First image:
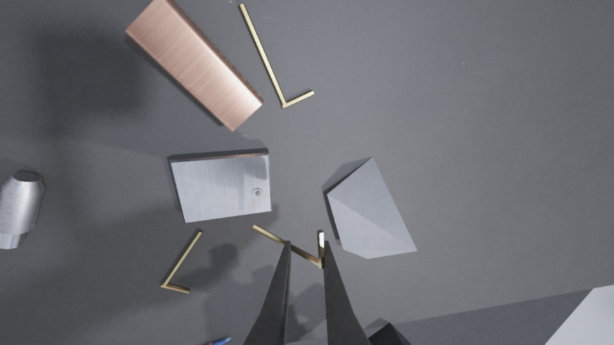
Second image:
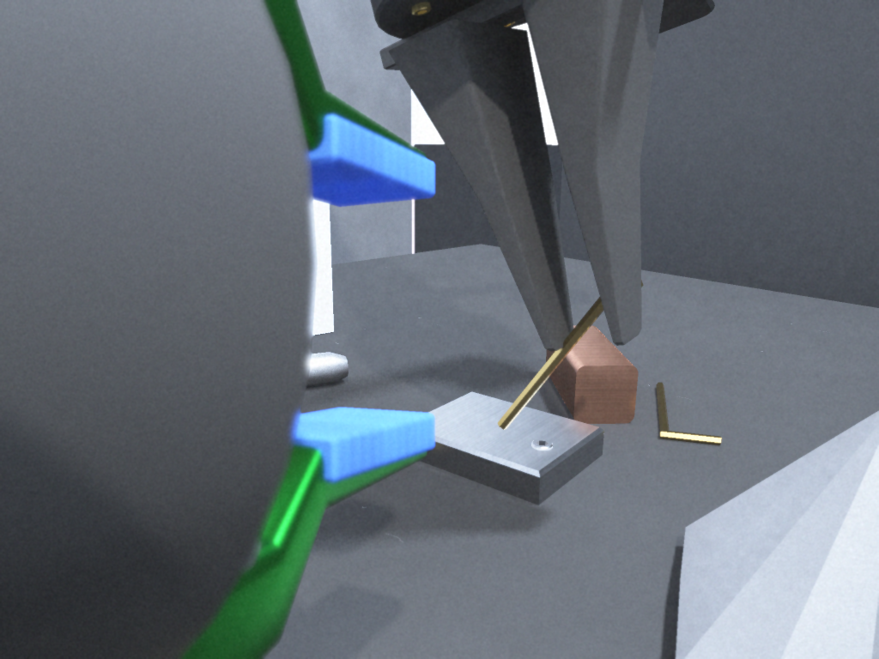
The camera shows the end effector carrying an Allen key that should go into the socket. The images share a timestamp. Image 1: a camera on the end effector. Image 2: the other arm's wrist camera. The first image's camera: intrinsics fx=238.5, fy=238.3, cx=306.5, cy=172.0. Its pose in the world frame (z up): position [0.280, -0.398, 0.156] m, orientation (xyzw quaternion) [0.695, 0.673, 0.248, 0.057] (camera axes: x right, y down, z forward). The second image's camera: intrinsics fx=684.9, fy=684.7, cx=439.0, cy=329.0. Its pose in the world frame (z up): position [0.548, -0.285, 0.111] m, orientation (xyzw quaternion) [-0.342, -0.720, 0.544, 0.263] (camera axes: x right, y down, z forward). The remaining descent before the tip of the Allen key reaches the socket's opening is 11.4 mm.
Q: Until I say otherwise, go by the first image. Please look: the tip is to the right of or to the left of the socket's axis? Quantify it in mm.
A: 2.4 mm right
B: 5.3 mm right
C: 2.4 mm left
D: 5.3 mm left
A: D
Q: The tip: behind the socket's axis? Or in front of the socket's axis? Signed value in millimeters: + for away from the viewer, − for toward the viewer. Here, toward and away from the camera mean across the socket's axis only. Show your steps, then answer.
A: The first image: tip at (254, 227), socket at (257, 193)
The second image: tip at (501, 426), socket at (542, 443)
Let g be the gap along the axis, d the offset away from the first image's camera, and s the offset to the right in the first image
s ≈ -5.3 mm
In the first image it looks 21.7 mm out along the axis: 0.5 g + 0.87 d + 0.03 s = 21.7
In the second image it looks 4.3 mm out along the axis: 0.91 g - 0.38 d - 0.18 s = 4.3
Solving: g = 11.4 mm, d = 18.6 mm
Answer: 18.6
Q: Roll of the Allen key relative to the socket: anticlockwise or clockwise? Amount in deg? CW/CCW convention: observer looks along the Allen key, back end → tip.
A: Can't tell exactly from this view: probably between 3° clockwise and 36° anticlockwise. I'd look again from closer, or from another side.
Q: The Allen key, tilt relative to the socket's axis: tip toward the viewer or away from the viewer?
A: away
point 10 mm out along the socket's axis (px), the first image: (259, 200)
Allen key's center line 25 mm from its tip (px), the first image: (280, 241)
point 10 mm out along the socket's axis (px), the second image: (543, 415)
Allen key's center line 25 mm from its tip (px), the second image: (547, 370)
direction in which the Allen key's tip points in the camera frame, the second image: [-0.50, 0.73, 0.47]
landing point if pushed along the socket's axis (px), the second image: (500, 459)
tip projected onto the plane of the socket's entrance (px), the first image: (253, 217)
